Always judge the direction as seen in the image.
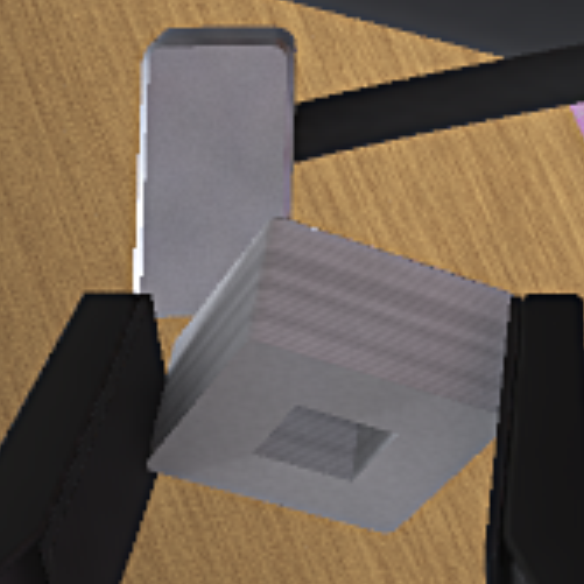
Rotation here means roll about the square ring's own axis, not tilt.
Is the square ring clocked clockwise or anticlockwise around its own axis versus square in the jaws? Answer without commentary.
Clockwise
